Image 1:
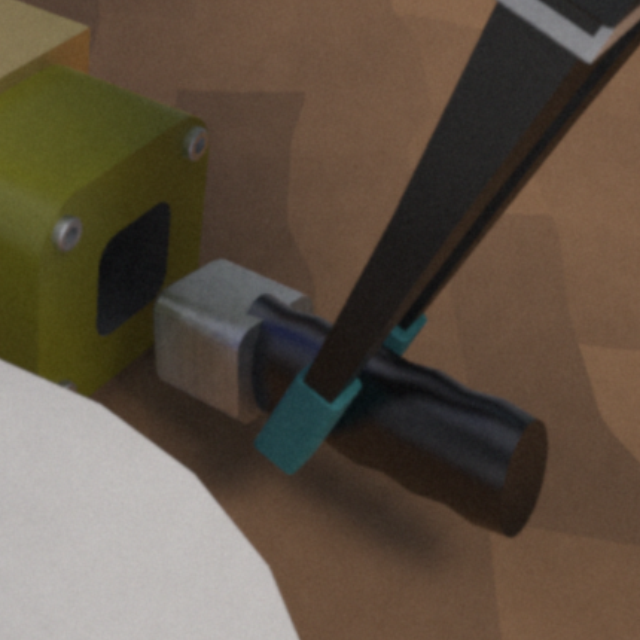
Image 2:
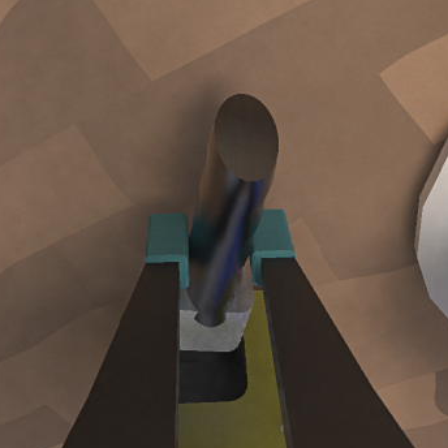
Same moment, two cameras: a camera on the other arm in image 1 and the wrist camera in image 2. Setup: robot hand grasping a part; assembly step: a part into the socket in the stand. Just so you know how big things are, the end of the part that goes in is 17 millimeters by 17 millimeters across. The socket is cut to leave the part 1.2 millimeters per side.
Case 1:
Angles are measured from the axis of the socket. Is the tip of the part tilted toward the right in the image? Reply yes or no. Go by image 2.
no
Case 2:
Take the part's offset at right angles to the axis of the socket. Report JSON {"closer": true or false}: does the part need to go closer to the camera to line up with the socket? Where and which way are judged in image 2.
{"closer": true}
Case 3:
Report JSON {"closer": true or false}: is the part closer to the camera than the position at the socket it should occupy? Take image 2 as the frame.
{"closer": false}
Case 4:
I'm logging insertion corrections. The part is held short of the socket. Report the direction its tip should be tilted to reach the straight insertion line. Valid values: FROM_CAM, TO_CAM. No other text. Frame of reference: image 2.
TO_CAM
